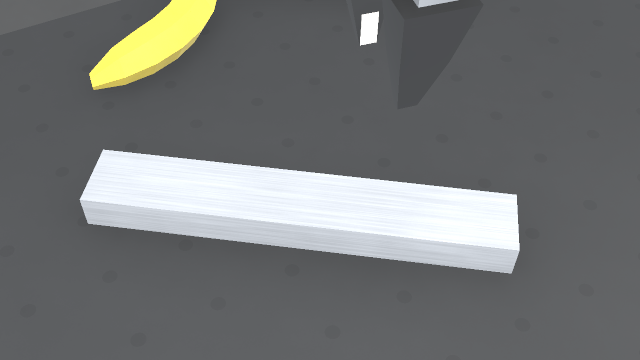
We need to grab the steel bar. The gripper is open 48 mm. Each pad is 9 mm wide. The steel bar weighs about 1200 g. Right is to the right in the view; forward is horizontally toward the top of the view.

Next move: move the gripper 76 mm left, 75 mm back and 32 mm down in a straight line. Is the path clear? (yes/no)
yes
